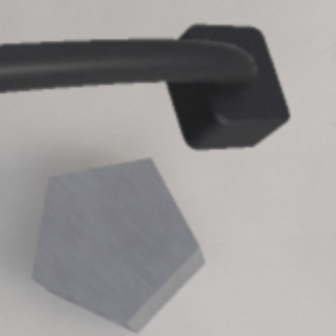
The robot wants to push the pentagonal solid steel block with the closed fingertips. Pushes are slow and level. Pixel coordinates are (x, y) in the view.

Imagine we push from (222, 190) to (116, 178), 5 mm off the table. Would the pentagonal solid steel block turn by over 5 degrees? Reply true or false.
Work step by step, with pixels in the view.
In the view, it goes mostly left.
The center of mass is at (117, 244). Projected to the push's height, it's at (122, 250).
The push's line passes above the center of mass.
Pushing left, above the center of mass, turns it counterclockwise.
Answer: true
